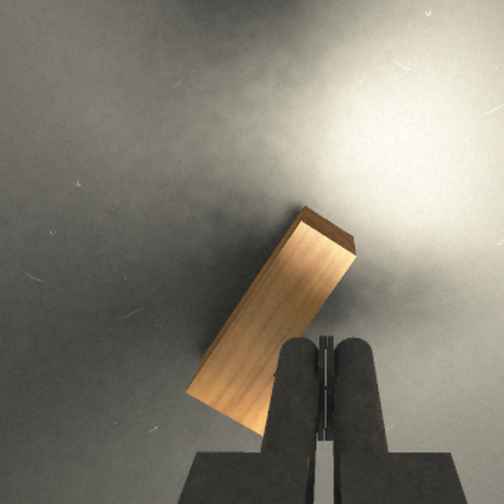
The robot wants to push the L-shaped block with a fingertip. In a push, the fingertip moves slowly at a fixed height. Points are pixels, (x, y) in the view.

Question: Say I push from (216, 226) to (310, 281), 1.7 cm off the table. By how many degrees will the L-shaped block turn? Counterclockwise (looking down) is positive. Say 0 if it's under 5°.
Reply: -37

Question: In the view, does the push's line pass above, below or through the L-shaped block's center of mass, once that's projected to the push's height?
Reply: Above it
